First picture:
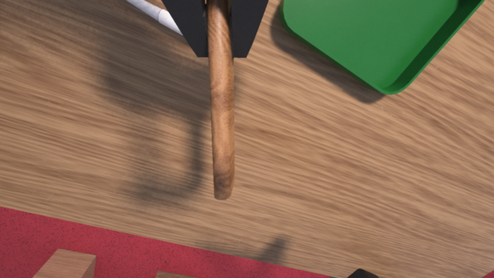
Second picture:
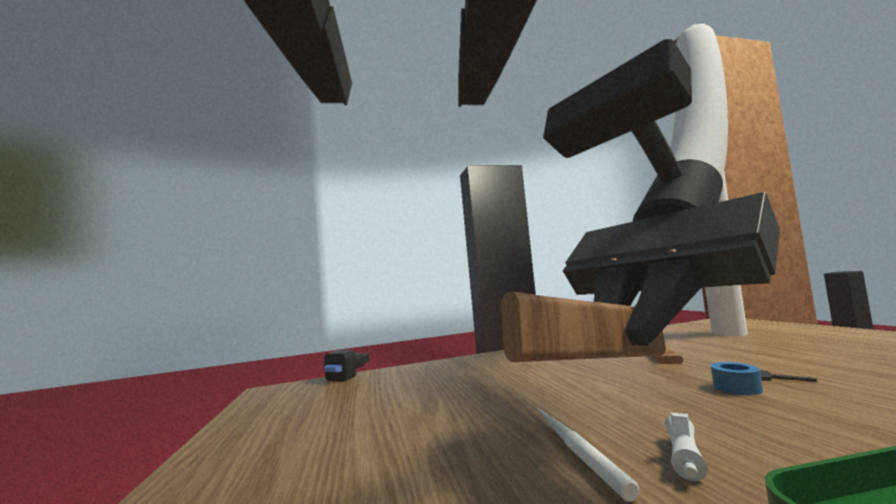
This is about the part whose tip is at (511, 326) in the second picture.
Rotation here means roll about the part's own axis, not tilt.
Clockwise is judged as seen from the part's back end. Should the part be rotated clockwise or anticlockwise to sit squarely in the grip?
anticlockwise
